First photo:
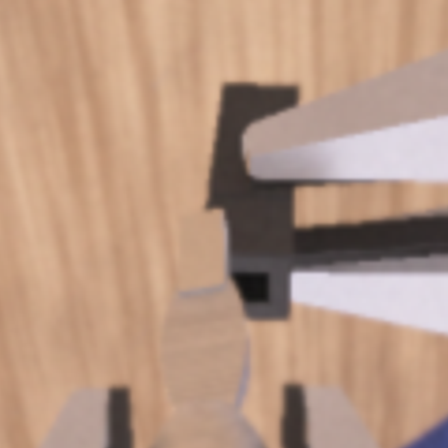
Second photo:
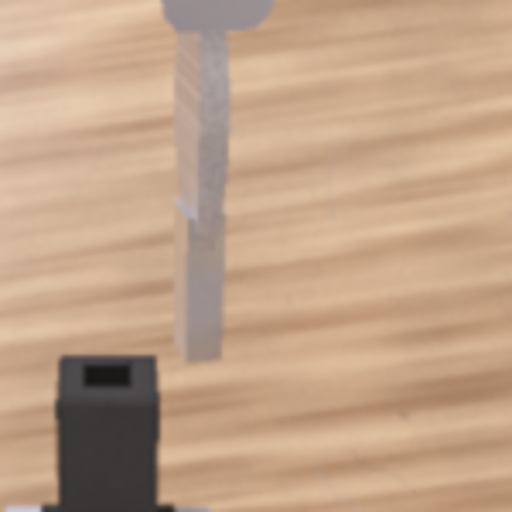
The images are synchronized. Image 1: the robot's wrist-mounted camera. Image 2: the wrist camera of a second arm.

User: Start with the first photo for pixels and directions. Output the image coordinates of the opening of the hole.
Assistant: (244, 288)
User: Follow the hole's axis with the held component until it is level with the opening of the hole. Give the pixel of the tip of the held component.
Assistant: (204, 222)
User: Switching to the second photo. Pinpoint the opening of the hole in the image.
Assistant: (107, 374)
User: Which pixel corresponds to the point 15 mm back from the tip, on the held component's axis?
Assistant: (200, 167)
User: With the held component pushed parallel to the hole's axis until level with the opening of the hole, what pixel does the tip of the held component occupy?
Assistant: (197, 355)
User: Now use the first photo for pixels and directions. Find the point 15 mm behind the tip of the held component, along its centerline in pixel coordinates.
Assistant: (205, 322)
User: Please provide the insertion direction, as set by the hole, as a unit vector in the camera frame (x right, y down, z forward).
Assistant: [0.08, -0.68, 0.73]
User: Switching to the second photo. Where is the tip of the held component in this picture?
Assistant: (197, 351)
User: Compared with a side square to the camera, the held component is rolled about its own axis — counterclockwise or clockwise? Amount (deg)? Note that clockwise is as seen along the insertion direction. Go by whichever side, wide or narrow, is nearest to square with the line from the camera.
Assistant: Can't tell exactly from this view: somewhere between 2° counterclockwise and 35° counterclockwise. I'd look again from closer, or from another side.
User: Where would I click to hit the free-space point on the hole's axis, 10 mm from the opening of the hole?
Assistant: (107, 250)
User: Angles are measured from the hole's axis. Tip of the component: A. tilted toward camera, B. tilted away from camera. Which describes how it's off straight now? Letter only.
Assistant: B
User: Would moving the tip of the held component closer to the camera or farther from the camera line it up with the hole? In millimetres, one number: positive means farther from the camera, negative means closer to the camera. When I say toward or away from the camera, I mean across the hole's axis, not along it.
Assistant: -4.2
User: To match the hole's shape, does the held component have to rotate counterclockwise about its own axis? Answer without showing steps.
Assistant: no
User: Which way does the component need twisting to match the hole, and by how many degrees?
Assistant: Clockwise, 11°
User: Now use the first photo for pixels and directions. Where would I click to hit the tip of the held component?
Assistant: (204, 224)
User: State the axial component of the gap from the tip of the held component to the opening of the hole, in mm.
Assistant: 0.4
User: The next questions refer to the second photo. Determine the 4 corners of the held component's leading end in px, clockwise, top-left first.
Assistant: (173, 342), (208, 338), (222, 360), (186, 365)
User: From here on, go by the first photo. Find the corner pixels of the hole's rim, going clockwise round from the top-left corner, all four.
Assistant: (221, 272), (268, 274), (268, 304), (221, 303)
